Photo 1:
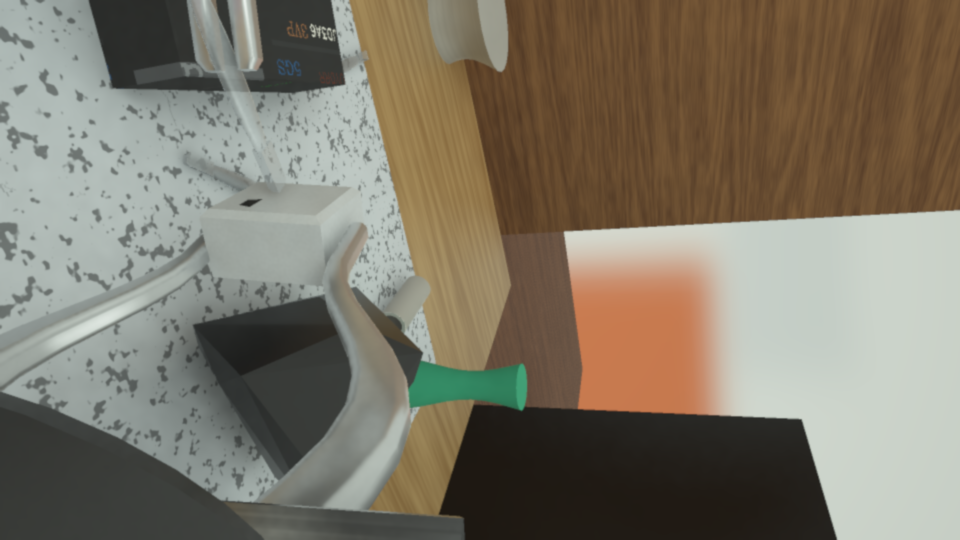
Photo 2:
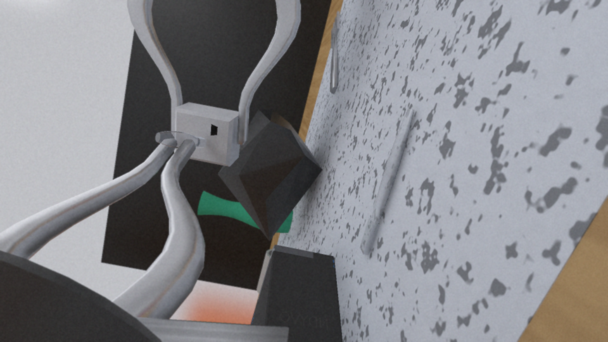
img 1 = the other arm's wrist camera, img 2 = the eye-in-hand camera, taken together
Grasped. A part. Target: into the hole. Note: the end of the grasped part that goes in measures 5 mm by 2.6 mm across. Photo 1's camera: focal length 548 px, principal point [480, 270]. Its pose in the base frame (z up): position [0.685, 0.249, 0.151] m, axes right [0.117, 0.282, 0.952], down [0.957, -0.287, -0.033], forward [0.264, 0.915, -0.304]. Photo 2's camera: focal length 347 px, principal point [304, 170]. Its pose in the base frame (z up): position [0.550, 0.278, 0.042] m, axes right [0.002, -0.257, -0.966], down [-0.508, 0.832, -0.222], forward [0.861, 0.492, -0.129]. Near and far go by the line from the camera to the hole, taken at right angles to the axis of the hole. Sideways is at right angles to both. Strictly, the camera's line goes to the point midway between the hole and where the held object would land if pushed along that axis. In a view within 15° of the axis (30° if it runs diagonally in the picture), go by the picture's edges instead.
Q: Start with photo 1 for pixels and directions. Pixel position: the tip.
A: [278, 188]

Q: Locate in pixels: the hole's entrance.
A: [249, 202]

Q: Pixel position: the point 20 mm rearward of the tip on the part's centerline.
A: [245, 109]

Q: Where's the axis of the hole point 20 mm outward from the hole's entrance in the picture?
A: [232, 111]

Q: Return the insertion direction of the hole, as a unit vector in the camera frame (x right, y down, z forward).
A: [-0.01, 0.90, 0.43]

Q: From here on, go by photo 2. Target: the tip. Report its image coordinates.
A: [204, 143]

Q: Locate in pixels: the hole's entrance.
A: [214, 130]

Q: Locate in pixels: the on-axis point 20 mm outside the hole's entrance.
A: [195, 142]

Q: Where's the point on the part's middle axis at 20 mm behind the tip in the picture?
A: [188, 141]

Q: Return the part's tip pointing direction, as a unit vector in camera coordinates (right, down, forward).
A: [0.03, -0.04, 1.00]

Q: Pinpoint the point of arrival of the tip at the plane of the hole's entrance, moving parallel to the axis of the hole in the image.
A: [205, 142]

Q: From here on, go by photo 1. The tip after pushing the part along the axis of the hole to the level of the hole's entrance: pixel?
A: [279, 194]

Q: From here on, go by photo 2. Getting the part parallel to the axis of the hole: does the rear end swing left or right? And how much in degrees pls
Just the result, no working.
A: 5° left

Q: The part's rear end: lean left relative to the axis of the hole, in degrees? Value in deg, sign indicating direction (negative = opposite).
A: -5

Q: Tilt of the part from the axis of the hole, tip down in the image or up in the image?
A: down

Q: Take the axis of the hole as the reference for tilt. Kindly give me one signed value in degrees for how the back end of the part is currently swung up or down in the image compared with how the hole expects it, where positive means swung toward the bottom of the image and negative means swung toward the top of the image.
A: -18°

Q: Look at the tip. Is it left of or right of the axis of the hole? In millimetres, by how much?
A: 4.7 mm left

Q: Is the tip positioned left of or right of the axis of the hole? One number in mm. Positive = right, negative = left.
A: -4.7

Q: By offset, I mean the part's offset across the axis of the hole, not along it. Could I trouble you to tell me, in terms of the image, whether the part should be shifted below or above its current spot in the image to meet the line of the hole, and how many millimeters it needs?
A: Above, 5.7 mm

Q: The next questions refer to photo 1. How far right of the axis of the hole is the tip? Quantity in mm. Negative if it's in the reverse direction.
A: 6.6

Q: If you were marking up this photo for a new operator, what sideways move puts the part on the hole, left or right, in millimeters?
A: Left, 6.6 mm

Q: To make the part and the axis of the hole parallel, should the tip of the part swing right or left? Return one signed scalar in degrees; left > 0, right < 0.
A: 12

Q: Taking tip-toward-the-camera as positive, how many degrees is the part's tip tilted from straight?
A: -15 degrees
